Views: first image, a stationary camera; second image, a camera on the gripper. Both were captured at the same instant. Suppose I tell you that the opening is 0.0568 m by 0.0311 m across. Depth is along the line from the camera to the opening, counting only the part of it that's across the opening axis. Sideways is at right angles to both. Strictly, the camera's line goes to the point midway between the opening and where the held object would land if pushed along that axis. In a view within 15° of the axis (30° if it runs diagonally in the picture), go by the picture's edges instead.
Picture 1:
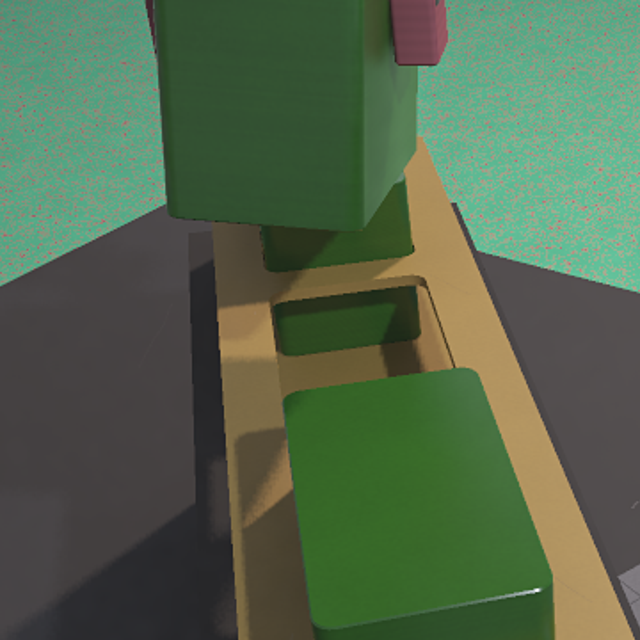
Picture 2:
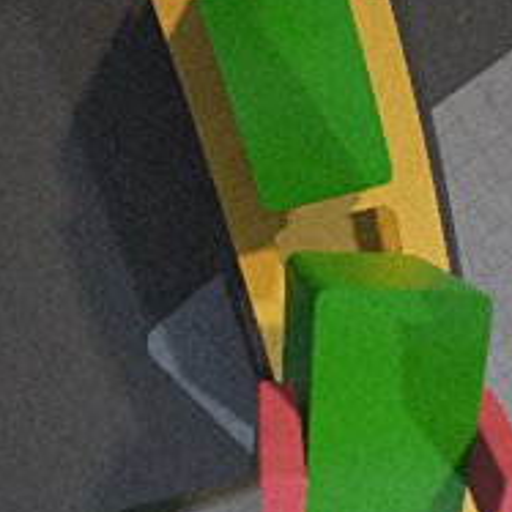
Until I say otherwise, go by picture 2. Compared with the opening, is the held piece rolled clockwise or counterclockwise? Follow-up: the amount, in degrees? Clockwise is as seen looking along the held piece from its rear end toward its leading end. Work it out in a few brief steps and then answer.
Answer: Across its leading end, its midline runs from (281, 379) to (415, 379)
Matched to the opening, that would run from (283, 398) to (414, 360)
So it's rolled about 17° clockwise
Final answer: clockwise, 17°
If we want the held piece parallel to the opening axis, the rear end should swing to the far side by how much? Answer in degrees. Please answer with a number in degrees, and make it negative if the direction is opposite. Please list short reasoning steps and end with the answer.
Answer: If it were straight, the held piece would be seen about 29° from end-on
It's seen about 23° from end-on
Its rear end leans 29 - 23 = 6° to the near side, so its leading end points to the far side
Final answer: 6
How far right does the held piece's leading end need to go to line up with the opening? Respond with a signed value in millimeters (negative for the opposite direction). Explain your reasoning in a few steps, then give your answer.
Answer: Leading end at (349, 378), opening at (356, 318)
Gap along the axis ≈ 34.0 mm
Pushed straight in, it lands at (333, 317)
Its miss has a component of 22.1 px left
Scale that way ≈ 3.79 px/mm
Offset = 22.1 / 3.79 = 5.8 mm
Final answer: 5.8
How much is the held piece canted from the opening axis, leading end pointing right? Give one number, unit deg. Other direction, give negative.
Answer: -7
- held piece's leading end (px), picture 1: (304, 179)
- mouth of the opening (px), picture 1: (363, 351)
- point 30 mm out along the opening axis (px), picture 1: (343, 201)
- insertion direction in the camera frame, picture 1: [0.00, 0.83, 0.55]
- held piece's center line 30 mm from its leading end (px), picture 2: (384, 434)
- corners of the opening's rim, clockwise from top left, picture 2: (271, 232), (392, 202), (429, 395), (323, 420)
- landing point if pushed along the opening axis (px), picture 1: (329, 351)
